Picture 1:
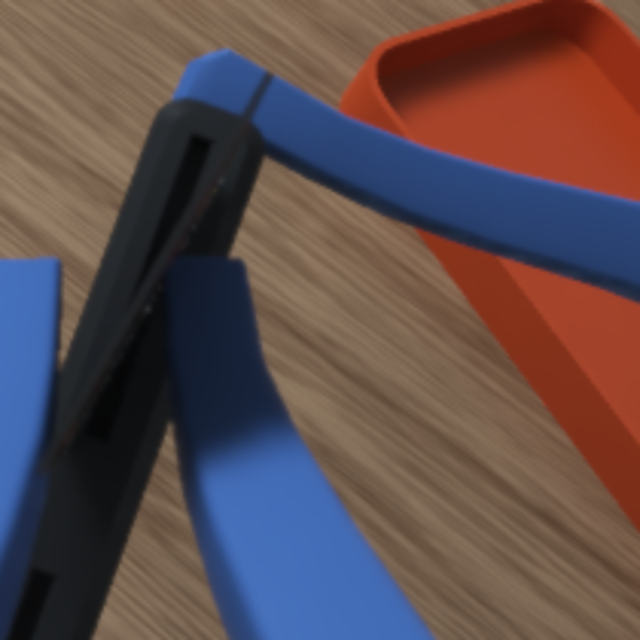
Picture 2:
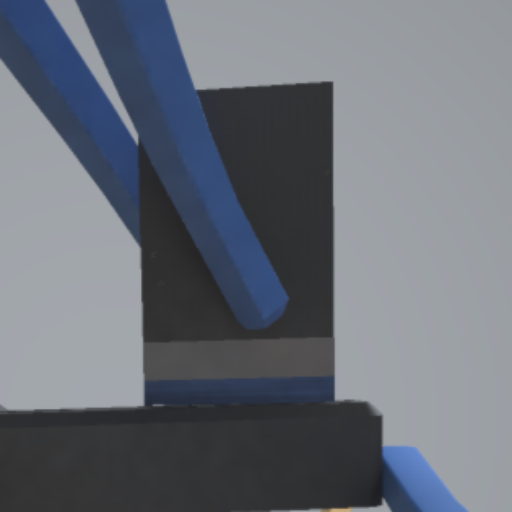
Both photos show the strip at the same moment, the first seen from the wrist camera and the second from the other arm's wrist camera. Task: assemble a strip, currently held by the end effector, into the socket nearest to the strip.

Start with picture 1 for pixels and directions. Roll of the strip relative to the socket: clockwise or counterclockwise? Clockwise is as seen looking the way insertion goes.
clockwise
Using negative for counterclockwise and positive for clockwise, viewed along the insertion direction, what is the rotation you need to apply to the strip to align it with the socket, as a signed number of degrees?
-10°
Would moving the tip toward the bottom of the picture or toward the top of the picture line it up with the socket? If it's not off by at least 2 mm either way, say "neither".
up
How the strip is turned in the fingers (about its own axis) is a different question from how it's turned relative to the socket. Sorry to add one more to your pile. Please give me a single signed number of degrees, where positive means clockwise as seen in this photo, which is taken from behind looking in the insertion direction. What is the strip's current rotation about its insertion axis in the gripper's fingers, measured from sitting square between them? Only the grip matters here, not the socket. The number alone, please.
31
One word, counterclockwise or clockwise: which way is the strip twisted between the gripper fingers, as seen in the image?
clockwise
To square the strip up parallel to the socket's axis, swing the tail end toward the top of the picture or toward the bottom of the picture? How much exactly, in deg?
0°
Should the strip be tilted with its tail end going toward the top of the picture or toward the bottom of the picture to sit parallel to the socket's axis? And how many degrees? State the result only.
0°
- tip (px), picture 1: [141, 311]
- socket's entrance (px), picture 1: [149, 285]
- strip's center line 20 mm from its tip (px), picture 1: [146, 297]
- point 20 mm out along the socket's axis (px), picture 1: [155, 268]
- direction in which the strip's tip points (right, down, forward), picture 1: [-0.01, 0.14, 0.99]
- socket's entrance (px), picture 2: [254, 404]
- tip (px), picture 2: [238, 403]
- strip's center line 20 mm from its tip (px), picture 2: [236, 275]
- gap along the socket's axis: 0.2 mm
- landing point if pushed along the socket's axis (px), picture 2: [238, 404]
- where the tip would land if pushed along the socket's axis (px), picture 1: [141, 311]
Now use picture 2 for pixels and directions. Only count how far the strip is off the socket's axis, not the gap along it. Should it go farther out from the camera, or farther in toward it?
Farther out from the camera, 0.7 mm.
